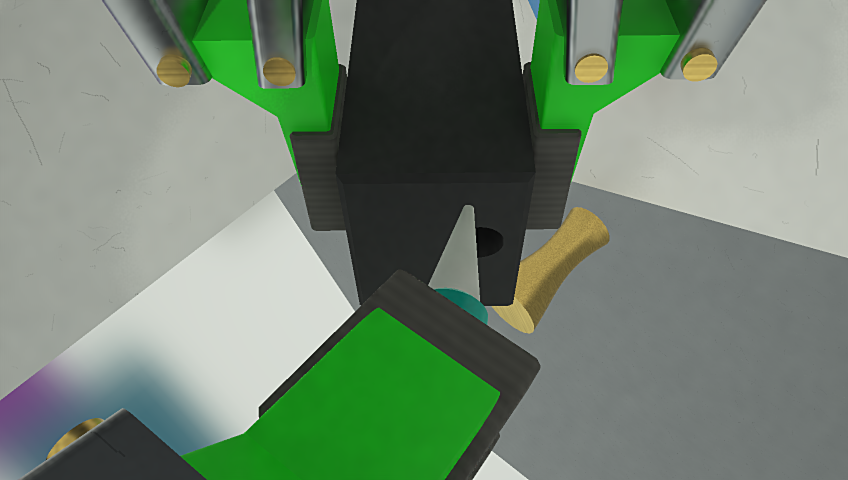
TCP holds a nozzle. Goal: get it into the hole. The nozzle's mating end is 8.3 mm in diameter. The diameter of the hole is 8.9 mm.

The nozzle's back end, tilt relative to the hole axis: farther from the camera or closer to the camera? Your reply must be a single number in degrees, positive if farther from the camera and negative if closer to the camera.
-6
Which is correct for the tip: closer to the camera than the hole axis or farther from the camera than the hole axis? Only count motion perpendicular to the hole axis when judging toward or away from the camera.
closer
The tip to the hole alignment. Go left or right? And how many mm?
right, 1.4 mm
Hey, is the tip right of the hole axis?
no
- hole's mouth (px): x=478, y=242
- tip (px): x=468, y=208
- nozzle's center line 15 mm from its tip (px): x=455, y=282
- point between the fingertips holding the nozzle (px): x=448, y=366
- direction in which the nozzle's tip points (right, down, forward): [0.17, -0.73, 0.66]
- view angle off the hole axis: 53 deg
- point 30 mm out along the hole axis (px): x=488, y=404
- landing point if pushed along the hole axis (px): x=468, y=194
